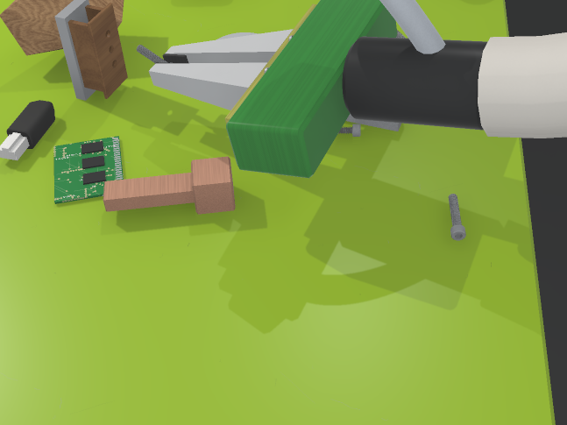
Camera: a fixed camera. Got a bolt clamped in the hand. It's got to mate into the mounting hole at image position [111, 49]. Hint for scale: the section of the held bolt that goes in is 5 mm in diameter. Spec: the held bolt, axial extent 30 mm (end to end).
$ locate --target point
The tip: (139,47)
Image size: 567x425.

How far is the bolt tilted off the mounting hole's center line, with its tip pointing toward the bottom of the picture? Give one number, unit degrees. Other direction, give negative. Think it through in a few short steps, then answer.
Tip at (139,47)
10 mm back along its center line: (150,55)
If it were straight, that would be at (153,50)
The difference has a component of 5.1 px toward the bottom of the picture
At about 1.63 px/mm, that's 5.1 / 1.63 = 3.1 mm
Its rear end leans asin(3.1 / 10) = 18° that way, so its tip points toward the top of the picture
So: -18

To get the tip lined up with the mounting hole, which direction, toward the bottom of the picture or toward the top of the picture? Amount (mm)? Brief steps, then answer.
Tip at (139,47), mounting hole at (111,49)
Gap along the axis ≈ 20.9 mm
Pushed straight in, it lands at (110,41)
Its miss has a component of 7.3 px toward the top of the picture
Scale that way ≈ 1.6 px/mm
Offset = 7.3 / 1.6 = 4.6 mm
So: down, 4.6 mm

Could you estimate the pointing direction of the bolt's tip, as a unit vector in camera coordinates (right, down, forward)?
[-0.77, -0.54, 0.33]
